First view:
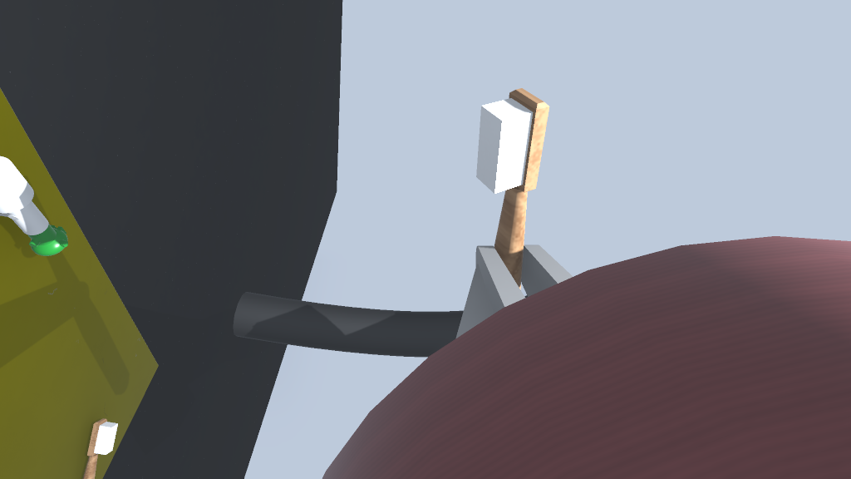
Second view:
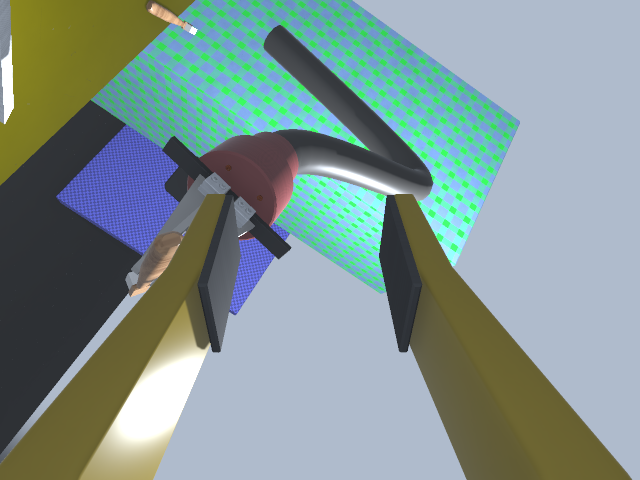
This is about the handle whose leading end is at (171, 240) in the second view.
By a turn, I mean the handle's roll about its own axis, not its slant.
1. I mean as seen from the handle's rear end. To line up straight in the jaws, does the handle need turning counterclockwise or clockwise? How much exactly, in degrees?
27 degrees clockwise

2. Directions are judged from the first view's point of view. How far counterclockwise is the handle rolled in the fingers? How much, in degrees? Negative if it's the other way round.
27

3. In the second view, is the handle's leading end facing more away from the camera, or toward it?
toward
